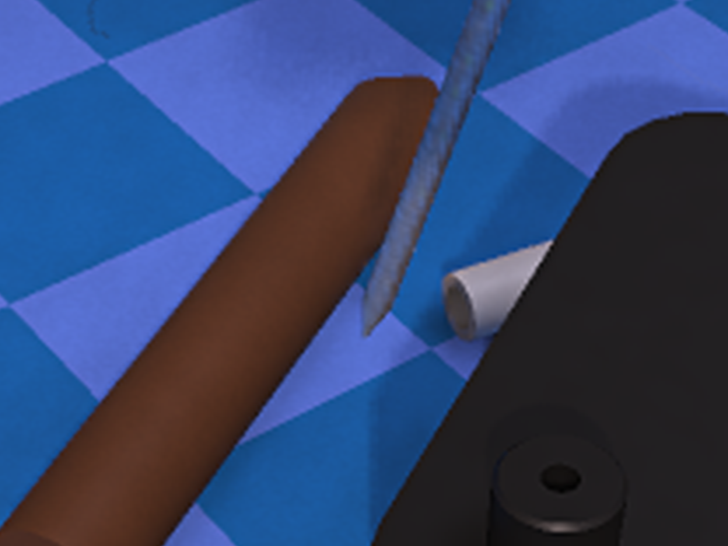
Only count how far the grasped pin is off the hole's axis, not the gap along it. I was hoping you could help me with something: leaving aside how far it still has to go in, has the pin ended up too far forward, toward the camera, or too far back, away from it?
back
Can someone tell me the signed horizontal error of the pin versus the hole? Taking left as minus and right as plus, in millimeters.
-14.1 mm
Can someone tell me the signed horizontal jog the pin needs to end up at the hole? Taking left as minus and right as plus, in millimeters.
+14.1 mm
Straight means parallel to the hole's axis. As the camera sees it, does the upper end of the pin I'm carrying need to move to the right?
No
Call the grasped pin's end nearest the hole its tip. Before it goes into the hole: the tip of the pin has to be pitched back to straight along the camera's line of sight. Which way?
Away from the lens
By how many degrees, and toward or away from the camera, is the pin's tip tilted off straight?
2.8 degrees, toward the camera.
